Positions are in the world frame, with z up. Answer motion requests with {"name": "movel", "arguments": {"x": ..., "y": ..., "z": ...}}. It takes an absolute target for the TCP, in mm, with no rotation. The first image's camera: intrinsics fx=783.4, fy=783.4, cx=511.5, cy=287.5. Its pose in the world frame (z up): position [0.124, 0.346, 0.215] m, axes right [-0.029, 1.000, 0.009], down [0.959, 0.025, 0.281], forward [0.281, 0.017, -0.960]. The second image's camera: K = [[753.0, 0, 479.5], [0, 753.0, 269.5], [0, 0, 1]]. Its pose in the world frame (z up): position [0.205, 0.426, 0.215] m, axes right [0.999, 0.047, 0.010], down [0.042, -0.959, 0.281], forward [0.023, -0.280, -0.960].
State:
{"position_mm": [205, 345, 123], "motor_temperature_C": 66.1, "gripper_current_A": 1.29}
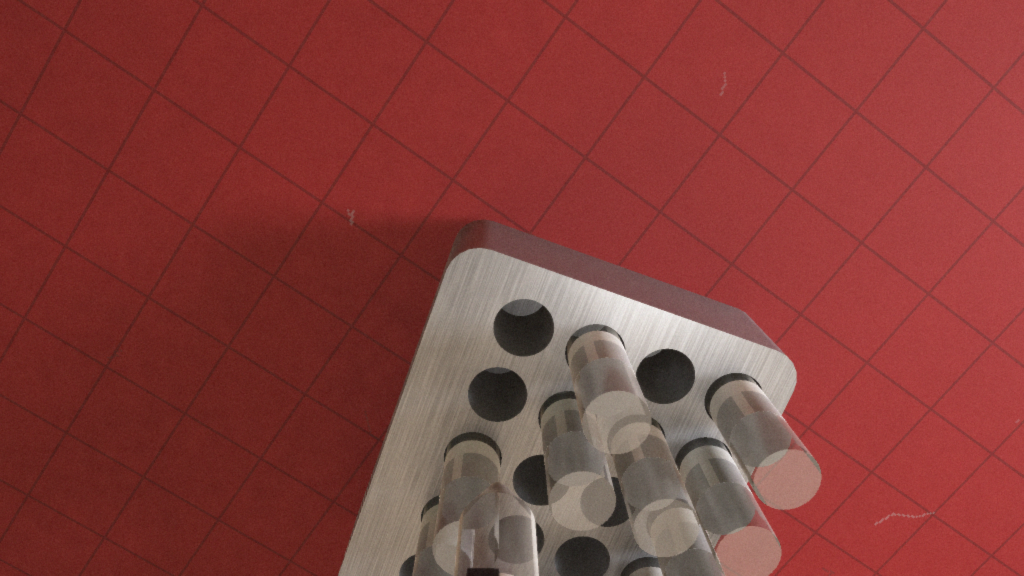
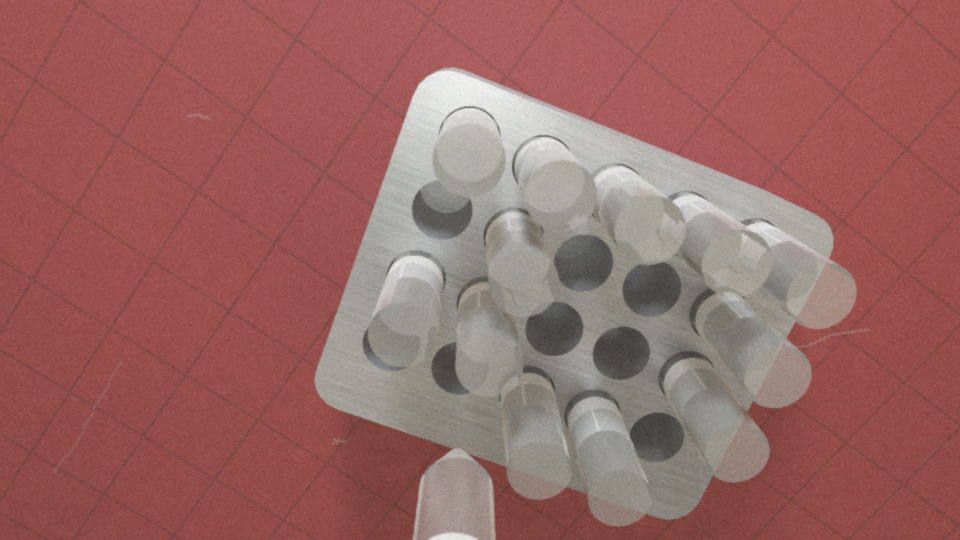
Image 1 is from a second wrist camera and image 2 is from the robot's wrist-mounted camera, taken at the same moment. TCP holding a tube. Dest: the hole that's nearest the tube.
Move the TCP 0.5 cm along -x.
{"name": "movel", "arguments": {"x": 200, "y": 345, "z": 123}}
